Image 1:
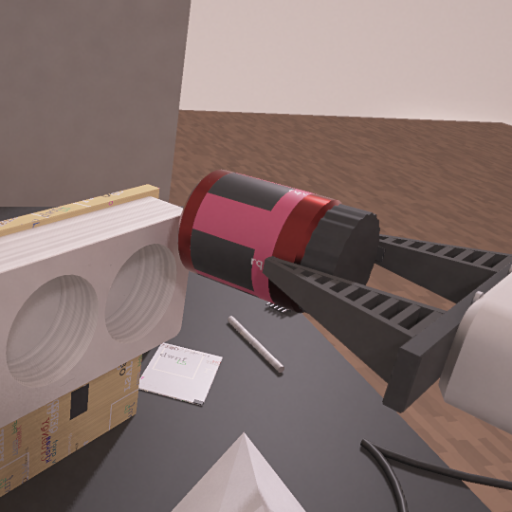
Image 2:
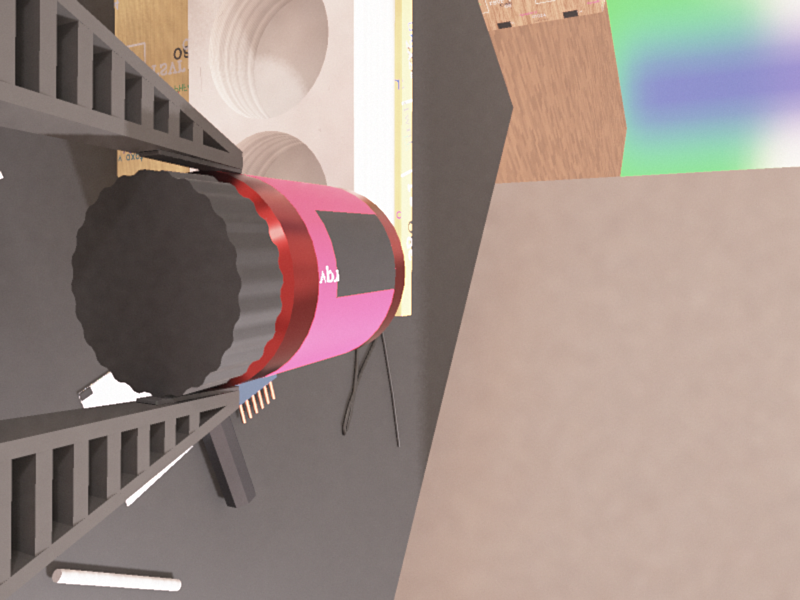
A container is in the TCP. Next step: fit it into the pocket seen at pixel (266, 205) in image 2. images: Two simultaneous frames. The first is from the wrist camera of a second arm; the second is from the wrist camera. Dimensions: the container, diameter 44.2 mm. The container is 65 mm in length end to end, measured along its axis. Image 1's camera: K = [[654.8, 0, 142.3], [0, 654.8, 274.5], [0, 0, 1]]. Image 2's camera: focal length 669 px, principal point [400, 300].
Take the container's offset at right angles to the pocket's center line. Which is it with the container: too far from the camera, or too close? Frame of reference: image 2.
Too close to the camera, 35.1 mm.
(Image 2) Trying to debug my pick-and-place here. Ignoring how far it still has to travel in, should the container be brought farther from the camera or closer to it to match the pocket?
Farther
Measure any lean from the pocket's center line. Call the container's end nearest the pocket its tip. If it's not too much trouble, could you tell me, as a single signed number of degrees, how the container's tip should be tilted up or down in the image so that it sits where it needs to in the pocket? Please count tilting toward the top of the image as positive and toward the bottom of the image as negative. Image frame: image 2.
-2°
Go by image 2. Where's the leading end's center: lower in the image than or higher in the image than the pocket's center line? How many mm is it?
Lower, 17.2 mm
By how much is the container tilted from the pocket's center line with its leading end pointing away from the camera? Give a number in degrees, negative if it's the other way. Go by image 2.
1
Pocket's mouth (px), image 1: [142, 294]
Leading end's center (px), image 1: [206, 220]
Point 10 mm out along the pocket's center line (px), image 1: [160, 303]
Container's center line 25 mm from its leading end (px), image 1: [258, 237]
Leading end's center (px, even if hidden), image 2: [334, 270]
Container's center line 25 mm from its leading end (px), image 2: [280, 274]
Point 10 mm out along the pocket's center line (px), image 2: [245, 202]
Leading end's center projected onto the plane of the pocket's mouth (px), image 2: [360, 270]
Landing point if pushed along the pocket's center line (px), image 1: [180, 211]
